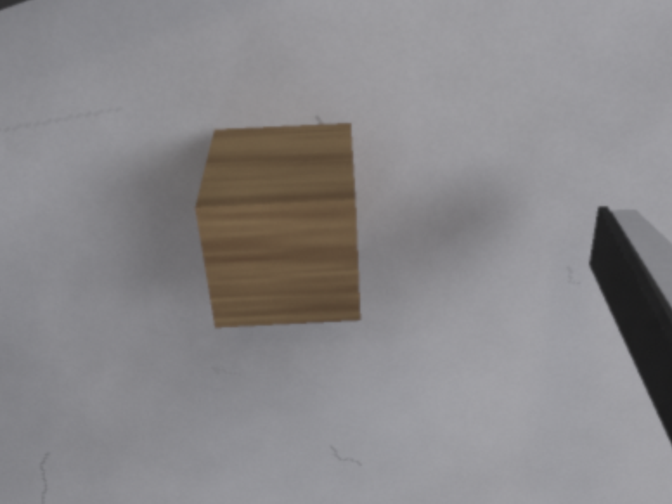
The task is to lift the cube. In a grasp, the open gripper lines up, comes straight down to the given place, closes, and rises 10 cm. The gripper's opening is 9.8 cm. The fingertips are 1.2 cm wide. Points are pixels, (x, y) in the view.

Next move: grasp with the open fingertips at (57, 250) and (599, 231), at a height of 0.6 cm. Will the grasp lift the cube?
Yes.
